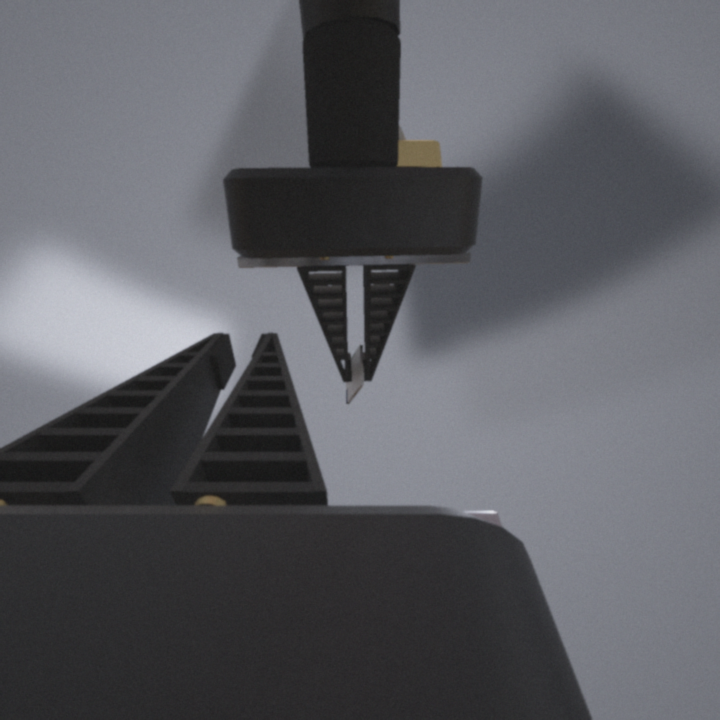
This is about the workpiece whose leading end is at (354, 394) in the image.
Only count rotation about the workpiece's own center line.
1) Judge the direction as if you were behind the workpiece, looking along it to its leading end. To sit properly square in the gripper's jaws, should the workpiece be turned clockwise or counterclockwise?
clockwise
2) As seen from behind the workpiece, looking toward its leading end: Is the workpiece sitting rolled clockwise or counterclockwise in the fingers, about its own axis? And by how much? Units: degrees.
22° counterclockwise
